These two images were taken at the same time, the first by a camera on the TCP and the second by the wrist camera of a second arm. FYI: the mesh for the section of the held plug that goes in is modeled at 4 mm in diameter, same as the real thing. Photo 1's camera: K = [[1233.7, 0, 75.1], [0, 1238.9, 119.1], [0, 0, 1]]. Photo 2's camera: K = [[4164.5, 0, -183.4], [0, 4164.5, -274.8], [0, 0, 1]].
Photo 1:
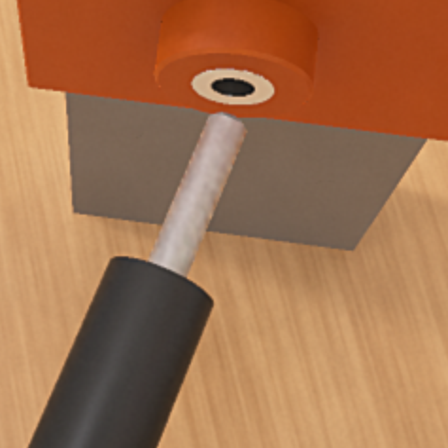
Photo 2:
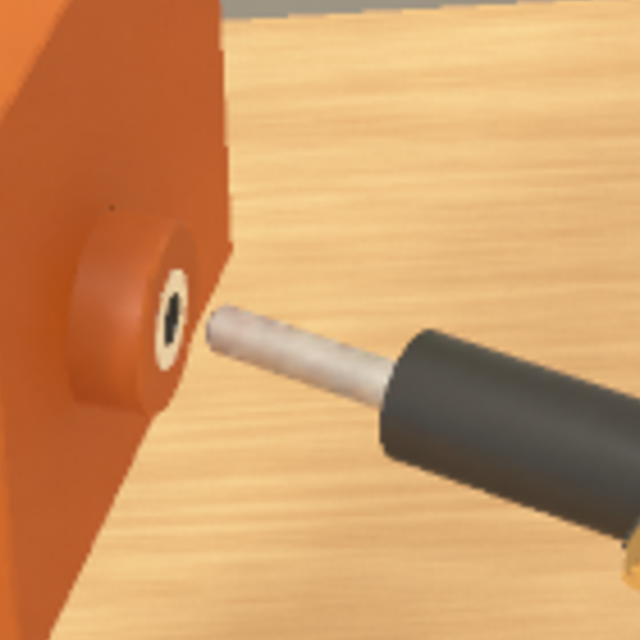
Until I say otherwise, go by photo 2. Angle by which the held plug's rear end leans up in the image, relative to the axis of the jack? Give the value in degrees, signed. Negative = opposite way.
-9
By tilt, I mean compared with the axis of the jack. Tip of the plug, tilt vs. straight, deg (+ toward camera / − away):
-12°
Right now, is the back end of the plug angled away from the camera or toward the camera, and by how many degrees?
Toward the camera, 12 degrees
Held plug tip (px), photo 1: [229, 120]
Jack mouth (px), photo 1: [232, 87]
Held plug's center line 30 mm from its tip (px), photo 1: [111, 403]
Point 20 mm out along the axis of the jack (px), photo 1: [211, 281]
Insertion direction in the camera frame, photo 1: [0.15, -0.91, 0.38]
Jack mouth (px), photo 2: [171, 319]
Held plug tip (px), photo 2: [214, 325]
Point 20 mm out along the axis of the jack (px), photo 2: [415, 359]
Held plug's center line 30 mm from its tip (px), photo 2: [552, 442]
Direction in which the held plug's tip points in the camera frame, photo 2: [-0.80, -0.21, 0.56]
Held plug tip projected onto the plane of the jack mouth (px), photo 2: [171, 318]
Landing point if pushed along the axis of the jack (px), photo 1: [232, 87]
